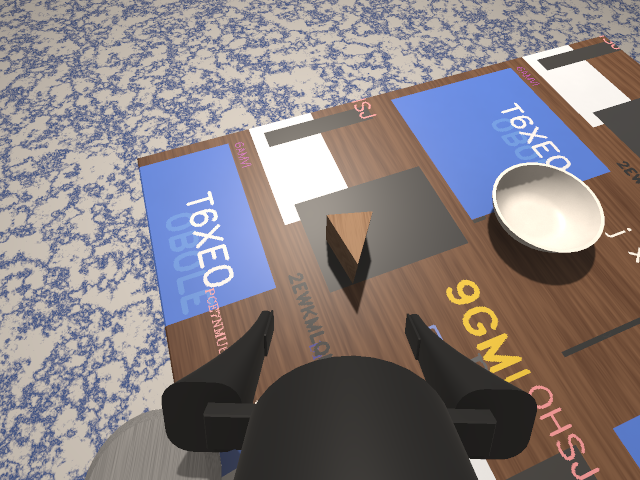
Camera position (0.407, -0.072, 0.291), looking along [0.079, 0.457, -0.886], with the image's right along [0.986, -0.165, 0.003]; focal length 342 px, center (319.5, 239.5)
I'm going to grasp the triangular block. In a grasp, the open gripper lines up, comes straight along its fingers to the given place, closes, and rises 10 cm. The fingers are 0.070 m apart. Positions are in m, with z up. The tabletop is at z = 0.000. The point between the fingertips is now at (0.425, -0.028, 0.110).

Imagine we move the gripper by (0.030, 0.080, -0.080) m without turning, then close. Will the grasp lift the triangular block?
Yes.

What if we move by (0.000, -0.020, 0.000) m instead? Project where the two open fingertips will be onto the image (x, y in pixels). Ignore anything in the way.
(278, 359) and (416, 362)

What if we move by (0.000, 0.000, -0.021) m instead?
(278, 329) and (397, 332)

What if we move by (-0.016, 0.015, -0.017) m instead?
(247, 306) and (365, 308)

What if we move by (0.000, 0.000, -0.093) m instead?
(287, 350) and (378, 353)

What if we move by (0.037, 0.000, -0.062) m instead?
(337, 334) and (436, 336)

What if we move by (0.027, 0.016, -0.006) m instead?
(319, 287) and (441, 290)

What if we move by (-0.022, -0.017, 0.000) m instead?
(233, 359) and (372, 363)

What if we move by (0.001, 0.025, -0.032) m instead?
(276, 294) and (384, 297)
